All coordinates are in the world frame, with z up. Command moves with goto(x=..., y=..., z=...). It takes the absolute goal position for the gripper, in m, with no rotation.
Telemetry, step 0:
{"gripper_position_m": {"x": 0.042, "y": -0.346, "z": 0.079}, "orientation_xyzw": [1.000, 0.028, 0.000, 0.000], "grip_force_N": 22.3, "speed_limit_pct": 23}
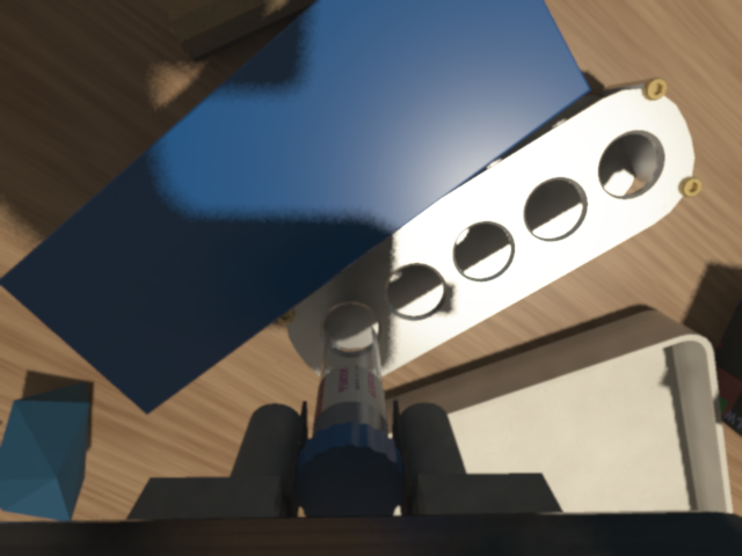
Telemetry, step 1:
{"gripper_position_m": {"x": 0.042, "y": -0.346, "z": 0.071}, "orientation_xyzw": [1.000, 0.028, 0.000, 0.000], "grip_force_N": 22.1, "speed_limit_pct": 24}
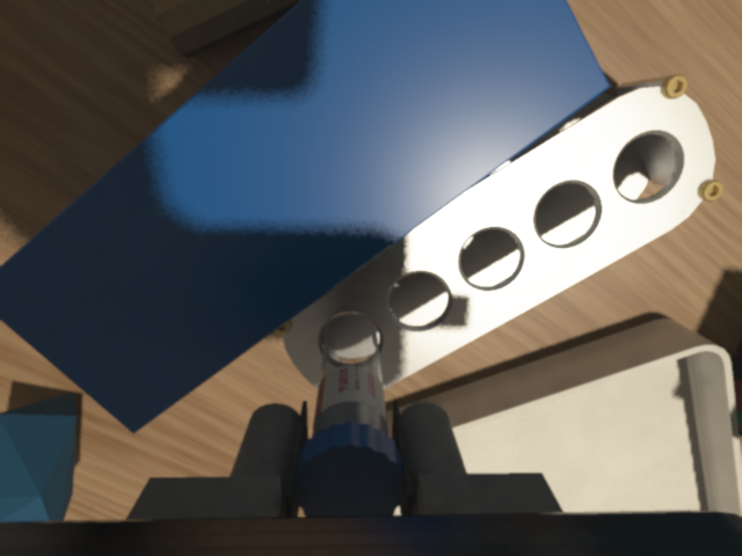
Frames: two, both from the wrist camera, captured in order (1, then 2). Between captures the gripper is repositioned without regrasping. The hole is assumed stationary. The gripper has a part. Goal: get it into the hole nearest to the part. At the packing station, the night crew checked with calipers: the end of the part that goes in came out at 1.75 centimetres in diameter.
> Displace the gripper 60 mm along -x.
goto(x=-0.018, y=-0.346, z=0.071)
